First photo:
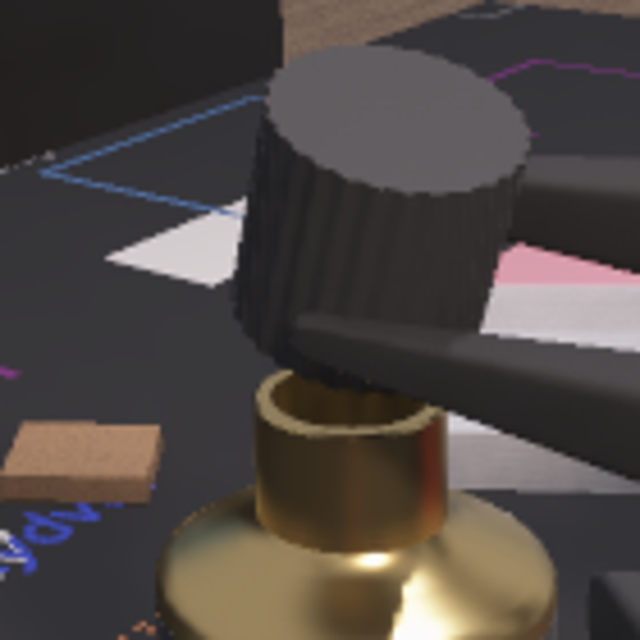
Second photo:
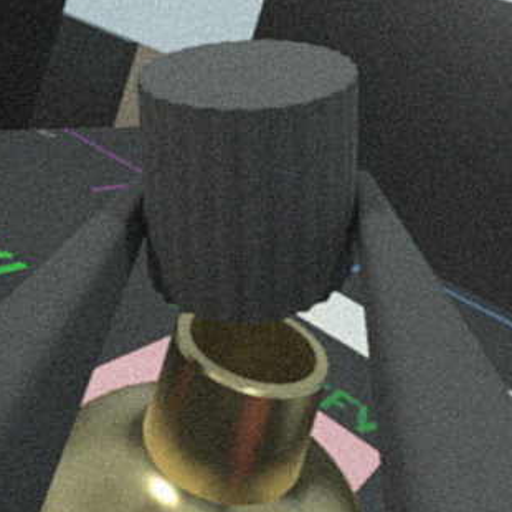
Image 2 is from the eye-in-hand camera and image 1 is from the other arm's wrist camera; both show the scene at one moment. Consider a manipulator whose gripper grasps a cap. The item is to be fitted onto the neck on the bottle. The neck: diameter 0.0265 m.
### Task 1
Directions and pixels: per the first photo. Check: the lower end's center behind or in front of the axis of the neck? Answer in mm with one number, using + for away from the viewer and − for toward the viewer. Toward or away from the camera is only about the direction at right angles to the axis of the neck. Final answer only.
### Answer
-4.4
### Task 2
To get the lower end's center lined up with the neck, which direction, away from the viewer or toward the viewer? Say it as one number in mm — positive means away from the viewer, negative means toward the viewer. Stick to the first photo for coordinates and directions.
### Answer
4.4
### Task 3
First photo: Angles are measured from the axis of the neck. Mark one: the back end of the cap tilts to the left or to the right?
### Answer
right
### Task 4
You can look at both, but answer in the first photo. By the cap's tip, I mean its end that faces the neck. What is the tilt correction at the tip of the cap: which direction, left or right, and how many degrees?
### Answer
Right, 10°
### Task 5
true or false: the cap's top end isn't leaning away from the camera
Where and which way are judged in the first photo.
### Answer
true
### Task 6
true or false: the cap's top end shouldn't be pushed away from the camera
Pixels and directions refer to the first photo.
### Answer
false
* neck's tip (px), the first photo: [349, 395]
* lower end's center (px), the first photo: [353, 310]
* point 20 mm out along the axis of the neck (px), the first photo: [346, 256]
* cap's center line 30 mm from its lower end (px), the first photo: [394, 124]
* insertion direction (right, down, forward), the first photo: [0.05, 0.97, 0.25]
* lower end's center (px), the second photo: [252, 254]
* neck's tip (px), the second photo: [253, 341]
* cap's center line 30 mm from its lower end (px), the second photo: [249, 77]
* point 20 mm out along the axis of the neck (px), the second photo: [289, 225]
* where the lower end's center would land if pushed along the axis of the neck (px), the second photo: [227, 337]
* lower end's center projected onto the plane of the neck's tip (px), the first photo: [355, 408]
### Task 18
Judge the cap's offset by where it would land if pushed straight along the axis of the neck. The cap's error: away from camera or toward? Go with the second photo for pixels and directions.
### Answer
Toward the camera.
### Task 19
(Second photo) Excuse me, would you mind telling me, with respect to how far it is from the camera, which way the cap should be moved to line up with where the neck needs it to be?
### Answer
Farther from the camera
